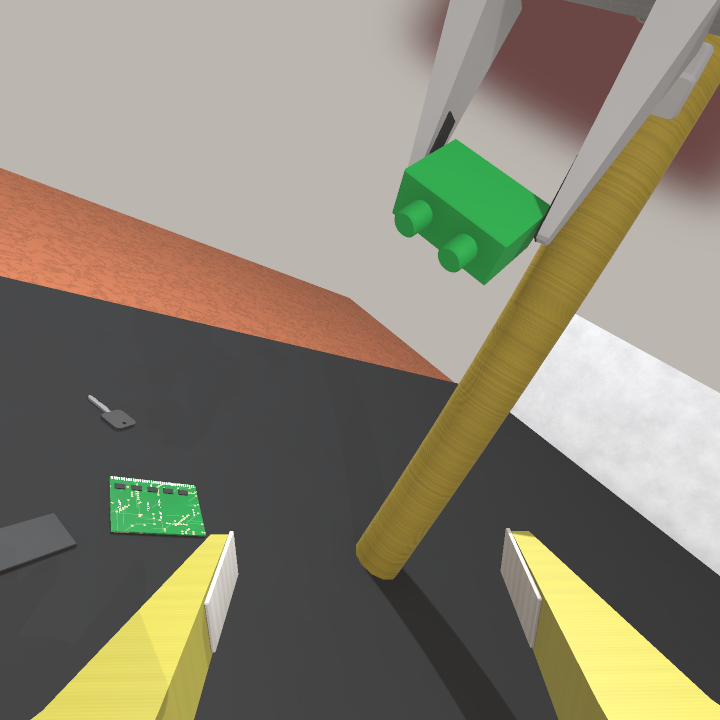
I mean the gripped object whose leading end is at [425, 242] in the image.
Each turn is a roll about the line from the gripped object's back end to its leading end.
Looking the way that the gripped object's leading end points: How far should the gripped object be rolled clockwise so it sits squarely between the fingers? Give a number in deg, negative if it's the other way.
10.5
